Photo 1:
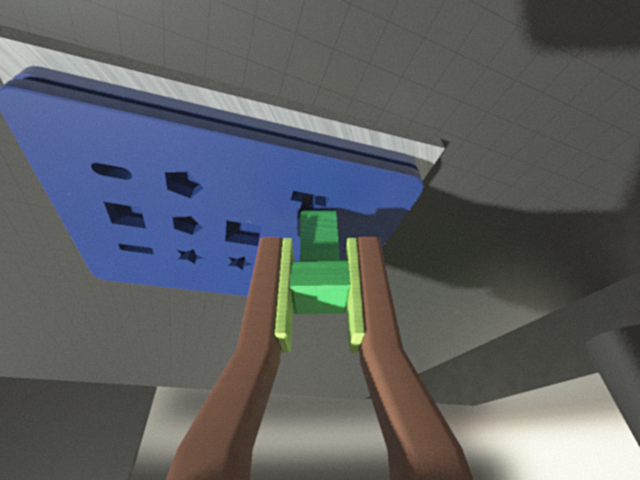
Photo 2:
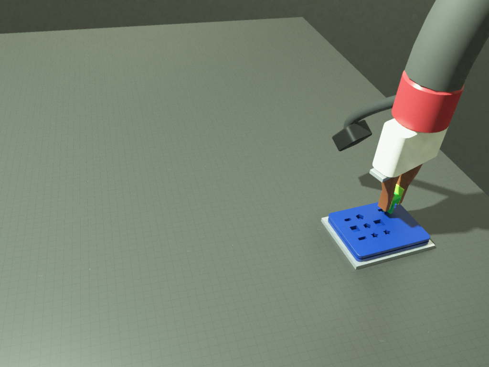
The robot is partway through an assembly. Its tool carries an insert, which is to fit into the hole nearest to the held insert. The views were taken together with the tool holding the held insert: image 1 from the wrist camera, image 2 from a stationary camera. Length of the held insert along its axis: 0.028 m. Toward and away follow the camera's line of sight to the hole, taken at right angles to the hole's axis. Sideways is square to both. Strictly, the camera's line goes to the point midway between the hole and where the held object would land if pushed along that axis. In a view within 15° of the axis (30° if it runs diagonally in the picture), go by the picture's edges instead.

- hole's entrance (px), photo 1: (307, 207)
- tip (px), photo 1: (318, 223)
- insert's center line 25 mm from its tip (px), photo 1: (320, 293)
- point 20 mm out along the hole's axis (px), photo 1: (306, 260)
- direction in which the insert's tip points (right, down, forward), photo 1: [-0.02, -0.78, 0.62]
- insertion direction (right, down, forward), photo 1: [-0.02, -0.78, 0.62]
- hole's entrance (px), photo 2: (383, 211)
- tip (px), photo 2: (388, 211)
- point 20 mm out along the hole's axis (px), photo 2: (386, 199)
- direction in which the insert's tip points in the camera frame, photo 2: [-0.04, 0.79, 0.61]
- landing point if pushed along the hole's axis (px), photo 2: (387, 212)
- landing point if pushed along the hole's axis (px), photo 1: (318, 218)
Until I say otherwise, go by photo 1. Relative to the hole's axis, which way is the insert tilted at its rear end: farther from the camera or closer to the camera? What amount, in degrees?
0 deg
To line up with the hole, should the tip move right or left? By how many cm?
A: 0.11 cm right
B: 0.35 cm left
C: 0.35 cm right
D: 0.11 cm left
B
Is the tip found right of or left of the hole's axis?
right
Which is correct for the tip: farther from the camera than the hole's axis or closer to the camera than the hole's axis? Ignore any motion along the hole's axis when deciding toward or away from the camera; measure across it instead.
farther
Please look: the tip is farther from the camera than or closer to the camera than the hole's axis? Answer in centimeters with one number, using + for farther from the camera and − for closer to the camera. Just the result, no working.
0.50
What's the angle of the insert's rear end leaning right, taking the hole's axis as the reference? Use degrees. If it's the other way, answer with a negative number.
0
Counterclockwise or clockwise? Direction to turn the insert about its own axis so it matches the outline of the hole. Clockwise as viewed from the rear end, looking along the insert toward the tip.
clockwise
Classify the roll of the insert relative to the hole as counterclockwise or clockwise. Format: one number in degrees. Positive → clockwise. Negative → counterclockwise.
-16
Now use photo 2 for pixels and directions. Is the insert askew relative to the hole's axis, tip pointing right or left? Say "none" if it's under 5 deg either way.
none
